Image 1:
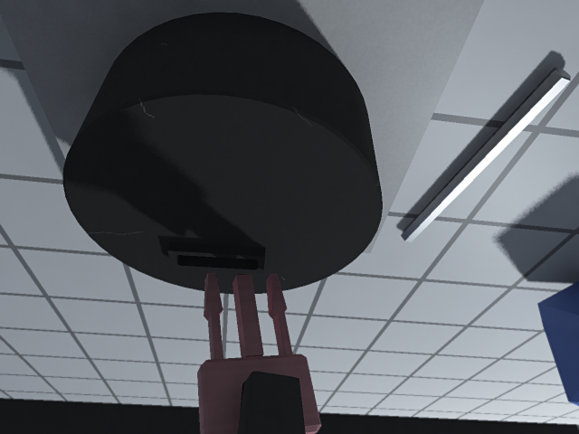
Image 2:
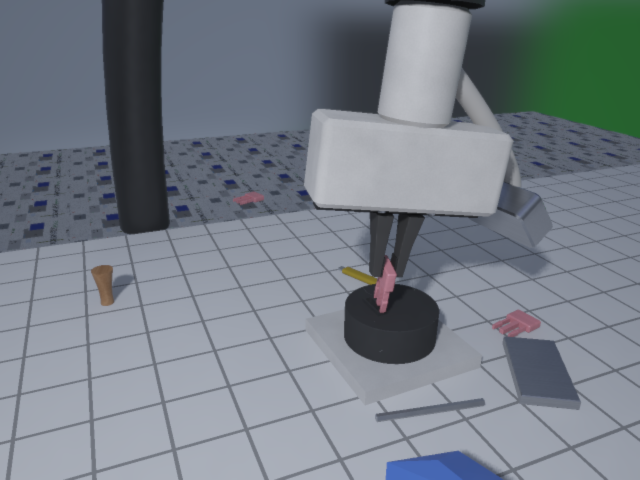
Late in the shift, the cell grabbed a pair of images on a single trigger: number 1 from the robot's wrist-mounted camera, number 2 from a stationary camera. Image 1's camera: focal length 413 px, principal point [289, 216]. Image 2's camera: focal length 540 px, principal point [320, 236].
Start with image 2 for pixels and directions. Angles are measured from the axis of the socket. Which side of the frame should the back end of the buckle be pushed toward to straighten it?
Left
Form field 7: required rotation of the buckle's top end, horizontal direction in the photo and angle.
Left, 6°
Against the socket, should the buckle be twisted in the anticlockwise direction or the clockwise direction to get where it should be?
anticlockwise
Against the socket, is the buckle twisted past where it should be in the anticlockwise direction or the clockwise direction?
clockwise
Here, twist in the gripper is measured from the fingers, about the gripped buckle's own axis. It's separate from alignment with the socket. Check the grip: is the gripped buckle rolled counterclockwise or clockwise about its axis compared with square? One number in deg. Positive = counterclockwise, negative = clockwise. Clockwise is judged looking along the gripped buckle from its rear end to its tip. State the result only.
1
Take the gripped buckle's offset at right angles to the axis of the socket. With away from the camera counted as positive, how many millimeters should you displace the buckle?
5.5 mm
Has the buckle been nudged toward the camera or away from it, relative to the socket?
Toward it
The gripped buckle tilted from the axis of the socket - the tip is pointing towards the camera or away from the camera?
away
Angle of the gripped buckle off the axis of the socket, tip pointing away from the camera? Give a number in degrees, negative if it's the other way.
10
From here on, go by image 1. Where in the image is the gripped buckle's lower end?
[241, 277]
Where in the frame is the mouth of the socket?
[217, 262]
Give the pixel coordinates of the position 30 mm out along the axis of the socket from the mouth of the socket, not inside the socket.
[200, 385]
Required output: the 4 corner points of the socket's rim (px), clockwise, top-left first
[174, 254], [258, 259], [257, 270], [177, 265]
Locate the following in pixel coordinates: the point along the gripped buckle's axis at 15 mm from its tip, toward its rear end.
[249, 334]
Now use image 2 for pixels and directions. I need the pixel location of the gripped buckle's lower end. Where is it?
[379, 304]
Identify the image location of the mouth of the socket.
[374, 304]
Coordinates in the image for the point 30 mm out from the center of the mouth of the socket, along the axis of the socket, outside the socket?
[377, 268]
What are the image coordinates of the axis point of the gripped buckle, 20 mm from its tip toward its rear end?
[383, 283]
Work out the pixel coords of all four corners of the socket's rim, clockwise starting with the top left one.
[365, 298], [370, 297], [385, 310], [379, 311]
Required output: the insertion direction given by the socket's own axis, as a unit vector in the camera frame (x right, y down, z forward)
[-0.01, 0.91, 0.40]
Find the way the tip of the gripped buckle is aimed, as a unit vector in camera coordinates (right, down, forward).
[-0.09, 0.82, 0.56]
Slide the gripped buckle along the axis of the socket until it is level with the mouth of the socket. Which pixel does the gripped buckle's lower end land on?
[379, 308]
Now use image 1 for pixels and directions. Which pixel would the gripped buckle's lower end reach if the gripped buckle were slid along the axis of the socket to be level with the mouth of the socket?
[243, 264]
